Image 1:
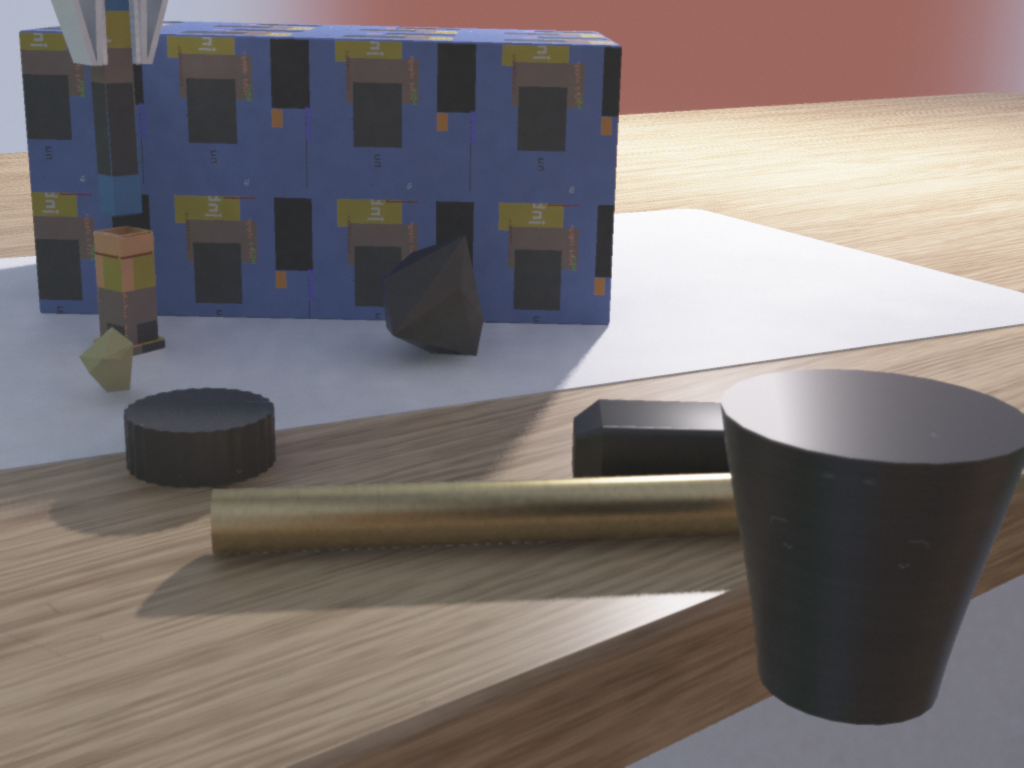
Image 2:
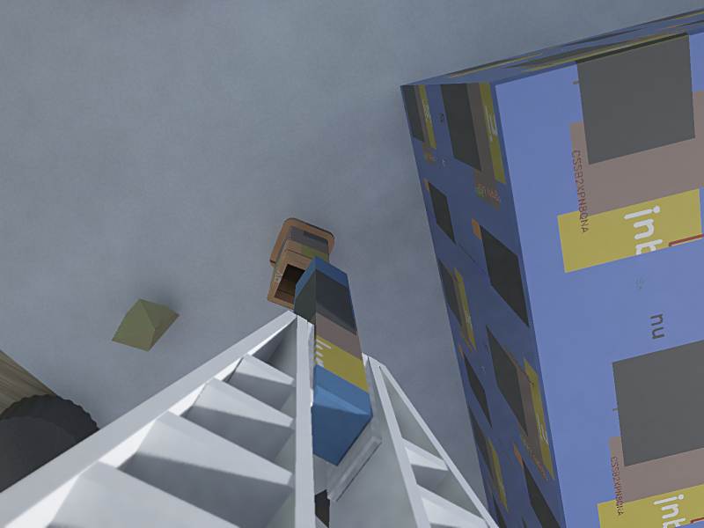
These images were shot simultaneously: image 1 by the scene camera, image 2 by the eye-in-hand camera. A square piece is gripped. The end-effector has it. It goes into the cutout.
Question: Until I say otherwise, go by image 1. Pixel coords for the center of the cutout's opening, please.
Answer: (123, 230)
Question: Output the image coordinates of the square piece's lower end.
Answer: (121, 213)
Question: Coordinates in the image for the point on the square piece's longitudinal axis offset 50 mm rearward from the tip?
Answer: (110, 48)
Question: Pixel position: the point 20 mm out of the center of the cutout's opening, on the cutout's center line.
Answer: (119, 165)
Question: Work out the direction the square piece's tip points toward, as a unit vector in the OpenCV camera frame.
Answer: [-0.01, 0.96, 0.27]
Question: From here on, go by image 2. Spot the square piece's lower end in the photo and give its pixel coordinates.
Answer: (321, 278)
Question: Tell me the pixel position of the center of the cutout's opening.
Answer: (298, 287)
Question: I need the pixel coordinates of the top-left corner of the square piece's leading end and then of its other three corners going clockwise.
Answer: (316, 257), (343, 273), (326, 299), (299, 283)
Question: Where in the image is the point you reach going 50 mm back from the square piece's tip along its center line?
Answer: (324, 369)
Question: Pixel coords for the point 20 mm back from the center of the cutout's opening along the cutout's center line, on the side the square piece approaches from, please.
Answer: (295, 316)
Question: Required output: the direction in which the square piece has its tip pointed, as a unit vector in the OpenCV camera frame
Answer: [-0.06, -0.28, 0.96]
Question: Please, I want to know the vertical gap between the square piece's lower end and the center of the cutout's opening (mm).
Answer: 4 mm
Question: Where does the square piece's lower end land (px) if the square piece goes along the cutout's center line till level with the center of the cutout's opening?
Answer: (321, 273)
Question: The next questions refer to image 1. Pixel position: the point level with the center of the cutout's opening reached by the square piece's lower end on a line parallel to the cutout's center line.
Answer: (122, 227)
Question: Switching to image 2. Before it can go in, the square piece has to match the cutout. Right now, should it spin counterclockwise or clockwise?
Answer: counterclockwise
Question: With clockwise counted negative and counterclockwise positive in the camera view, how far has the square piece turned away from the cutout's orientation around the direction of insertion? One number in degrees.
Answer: -10.2°
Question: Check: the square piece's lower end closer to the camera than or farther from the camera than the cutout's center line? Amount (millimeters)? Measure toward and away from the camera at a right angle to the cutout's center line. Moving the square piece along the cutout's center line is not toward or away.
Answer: closer, 4 mm
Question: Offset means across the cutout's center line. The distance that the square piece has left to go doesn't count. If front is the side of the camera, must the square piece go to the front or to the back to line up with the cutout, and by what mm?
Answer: To the back, 4 mm.
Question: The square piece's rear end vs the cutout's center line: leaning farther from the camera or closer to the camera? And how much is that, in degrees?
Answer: closer, 1.0 degrees
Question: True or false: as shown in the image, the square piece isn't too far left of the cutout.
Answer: True
